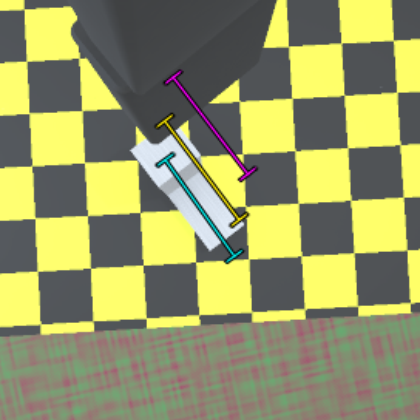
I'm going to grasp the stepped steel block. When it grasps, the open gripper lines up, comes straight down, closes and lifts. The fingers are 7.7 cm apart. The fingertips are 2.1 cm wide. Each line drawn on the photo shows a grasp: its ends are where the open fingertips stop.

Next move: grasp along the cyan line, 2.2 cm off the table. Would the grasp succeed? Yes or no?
No
